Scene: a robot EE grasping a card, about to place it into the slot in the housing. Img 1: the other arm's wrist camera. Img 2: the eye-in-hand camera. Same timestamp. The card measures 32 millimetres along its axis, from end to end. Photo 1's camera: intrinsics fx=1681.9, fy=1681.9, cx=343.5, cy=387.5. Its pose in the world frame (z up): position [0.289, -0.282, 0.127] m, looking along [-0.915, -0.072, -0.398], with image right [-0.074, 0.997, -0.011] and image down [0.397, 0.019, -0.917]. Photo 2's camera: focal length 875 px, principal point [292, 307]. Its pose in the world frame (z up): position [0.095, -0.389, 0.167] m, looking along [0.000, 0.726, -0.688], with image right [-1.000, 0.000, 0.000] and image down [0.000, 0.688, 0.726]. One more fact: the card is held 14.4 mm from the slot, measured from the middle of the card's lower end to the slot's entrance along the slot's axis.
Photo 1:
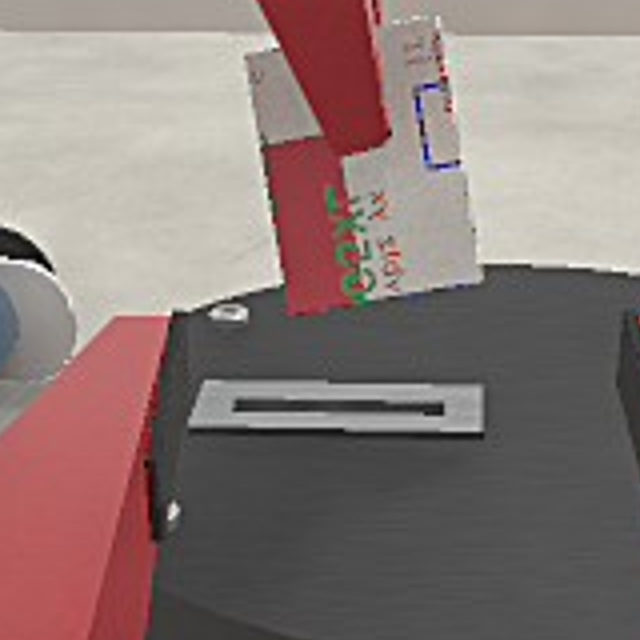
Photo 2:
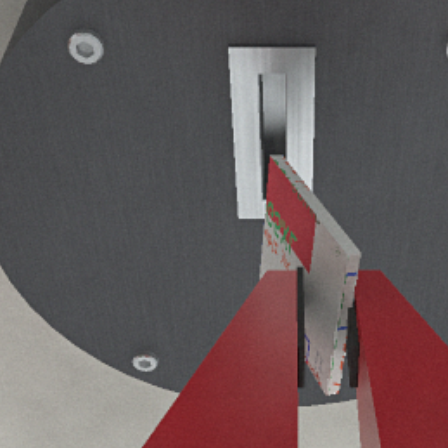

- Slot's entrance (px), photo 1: [338, 405]
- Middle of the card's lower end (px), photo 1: [385, 299]
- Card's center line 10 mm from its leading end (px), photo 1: [371, 217]
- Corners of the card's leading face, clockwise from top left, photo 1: [288, 315], [481, 282], [484, 282], [293, 315]
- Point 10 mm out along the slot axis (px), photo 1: [337, 330]
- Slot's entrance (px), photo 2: [273, 140]
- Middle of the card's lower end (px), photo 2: [269, 221]
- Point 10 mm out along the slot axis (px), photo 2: [272, 176]
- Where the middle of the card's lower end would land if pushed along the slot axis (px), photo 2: [271, 168]
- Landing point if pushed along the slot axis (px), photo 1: [385, 407]

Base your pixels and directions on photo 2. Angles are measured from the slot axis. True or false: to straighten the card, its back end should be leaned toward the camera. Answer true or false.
false

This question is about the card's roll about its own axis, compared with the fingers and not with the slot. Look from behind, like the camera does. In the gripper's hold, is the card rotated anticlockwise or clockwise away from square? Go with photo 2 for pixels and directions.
It's rotated clockwise by 6 degrees.

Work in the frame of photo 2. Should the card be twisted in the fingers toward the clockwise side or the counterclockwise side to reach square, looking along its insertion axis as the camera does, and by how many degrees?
the counterclockwise side, 6 degrees

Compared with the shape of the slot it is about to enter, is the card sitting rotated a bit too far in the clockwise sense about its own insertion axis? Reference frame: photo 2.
Yes

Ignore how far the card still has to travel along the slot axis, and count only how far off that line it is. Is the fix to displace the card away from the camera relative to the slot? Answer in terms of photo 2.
No

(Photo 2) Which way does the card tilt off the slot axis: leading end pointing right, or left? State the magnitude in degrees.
19° left

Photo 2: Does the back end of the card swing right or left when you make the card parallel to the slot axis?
Left
